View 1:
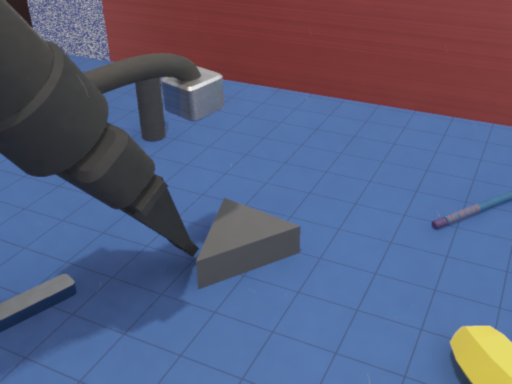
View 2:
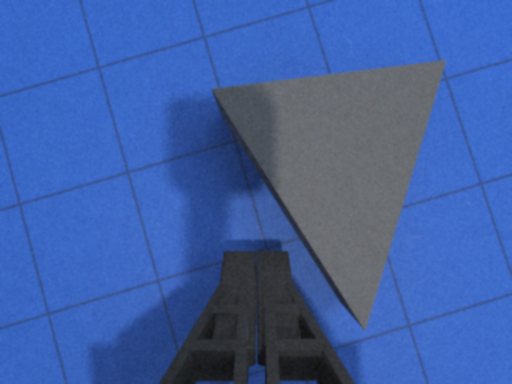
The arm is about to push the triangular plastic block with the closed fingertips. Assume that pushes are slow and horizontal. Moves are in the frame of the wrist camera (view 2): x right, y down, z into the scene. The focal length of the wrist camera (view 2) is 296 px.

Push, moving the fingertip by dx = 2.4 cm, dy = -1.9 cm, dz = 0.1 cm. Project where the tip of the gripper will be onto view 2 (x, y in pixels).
(330, 200)

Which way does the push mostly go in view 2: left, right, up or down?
right

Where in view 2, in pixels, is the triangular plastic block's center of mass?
(330, 163)

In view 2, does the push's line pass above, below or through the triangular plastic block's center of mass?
Below it

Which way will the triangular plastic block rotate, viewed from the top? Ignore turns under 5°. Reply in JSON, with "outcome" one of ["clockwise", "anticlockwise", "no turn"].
{"outcome": "anticlockwise"}

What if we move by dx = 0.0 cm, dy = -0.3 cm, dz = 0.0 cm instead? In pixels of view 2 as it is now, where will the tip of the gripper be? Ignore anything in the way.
(256, 250)
